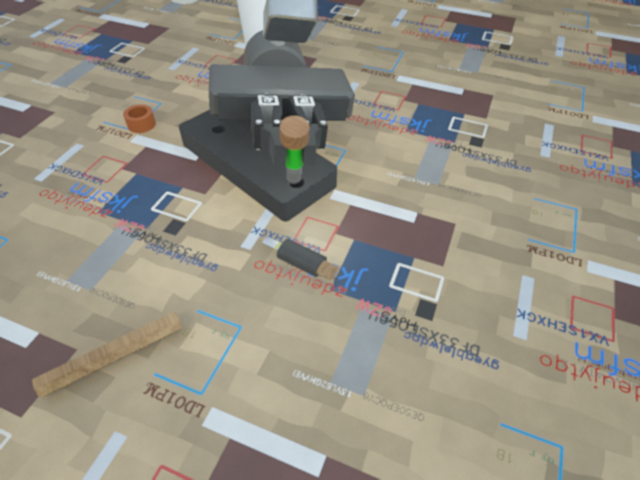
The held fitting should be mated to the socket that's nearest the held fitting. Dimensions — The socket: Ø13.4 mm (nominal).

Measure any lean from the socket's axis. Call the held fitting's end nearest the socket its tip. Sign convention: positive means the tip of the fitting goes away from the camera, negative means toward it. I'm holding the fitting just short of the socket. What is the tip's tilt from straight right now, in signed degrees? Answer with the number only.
11
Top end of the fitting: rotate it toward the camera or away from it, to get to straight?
Away
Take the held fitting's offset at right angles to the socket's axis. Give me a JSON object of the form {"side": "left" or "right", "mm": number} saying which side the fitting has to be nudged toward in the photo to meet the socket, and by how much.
{"side": "right", "mm": 2.2}
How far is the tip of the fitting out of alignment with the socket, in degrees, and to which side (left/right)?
2 degrees, left
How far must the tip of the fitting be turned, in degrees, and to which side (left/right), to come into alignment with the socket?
2 degrees, right
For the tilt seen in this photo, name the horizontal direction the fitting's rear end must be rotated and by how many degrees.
Left, 2°
